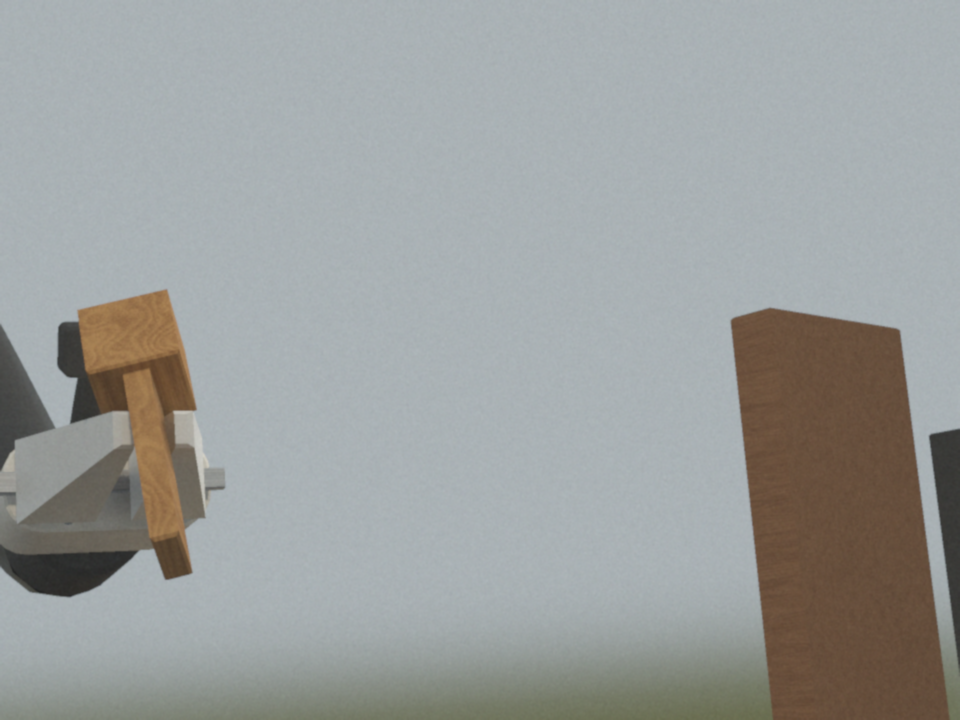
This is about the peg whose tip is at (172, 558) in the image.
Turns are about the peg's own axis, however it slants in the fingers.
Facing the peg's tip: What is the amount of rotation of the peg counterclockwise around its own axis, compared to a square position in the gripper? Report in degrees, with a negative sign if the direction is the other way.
19
